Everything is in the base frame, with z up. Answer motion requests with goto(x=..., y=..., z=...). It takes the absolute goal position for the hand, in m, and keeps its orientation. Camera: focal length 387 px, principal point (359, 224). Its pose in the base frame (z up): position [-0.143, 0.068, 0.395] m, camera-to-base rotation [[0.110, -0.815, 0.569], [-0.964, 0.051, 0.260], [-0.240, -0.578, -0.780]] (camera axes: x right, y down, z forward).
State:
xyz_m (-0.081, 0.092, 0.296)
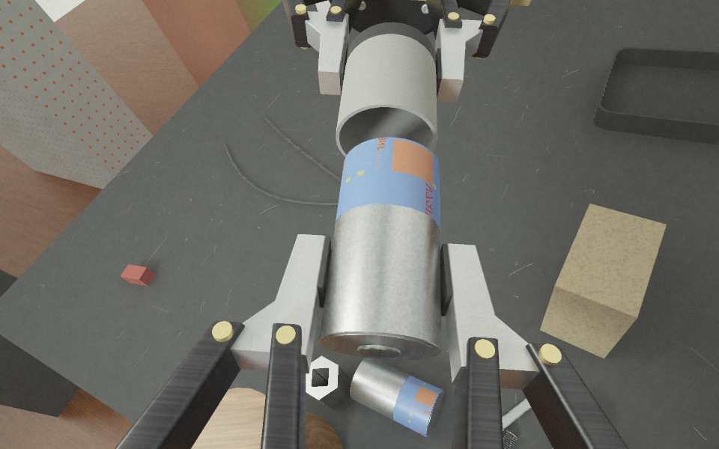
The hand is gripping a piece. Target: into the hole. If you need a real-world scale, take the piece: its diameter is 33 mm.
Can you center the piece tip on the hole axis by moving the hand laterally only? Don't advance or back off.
goto(x=-0.081, y=0.094, z=0.297)
